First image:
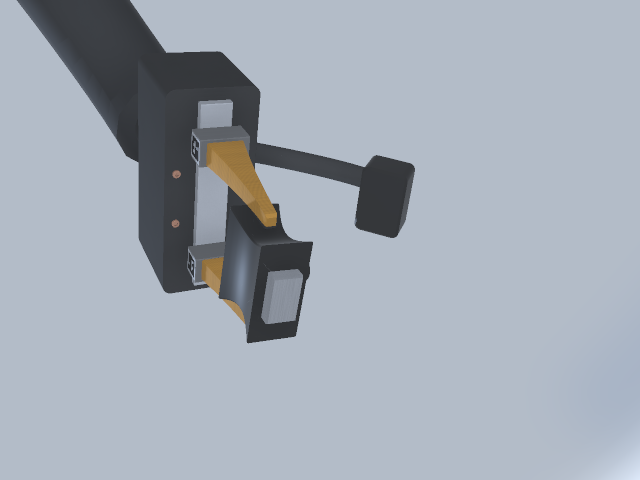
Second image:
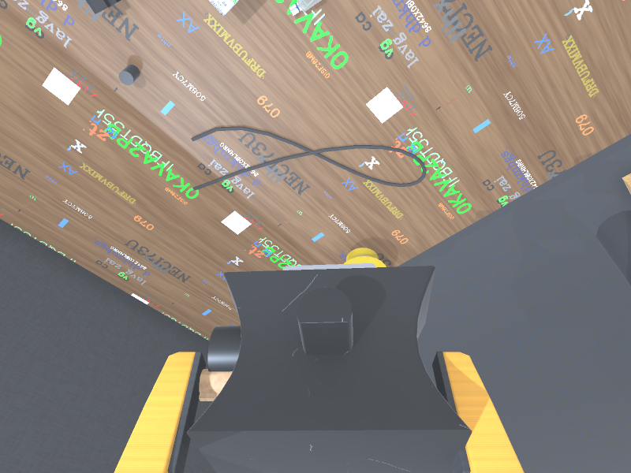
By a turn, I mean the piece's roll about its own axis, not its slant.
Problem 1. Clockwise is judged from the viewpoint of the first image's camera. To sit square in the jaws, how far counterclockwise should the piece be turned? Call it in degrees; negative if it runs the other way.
4
